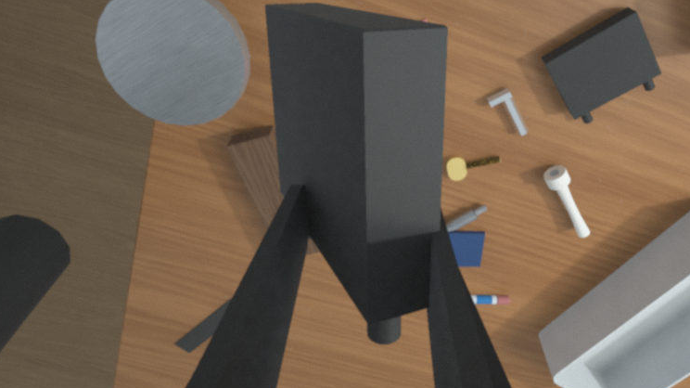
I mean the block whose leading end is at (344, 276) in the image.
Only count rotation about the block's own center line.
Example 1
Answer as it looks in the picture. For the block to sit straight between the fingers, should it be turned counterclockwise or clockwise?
clockwise
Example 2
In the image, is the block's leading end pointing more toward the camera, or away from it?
away
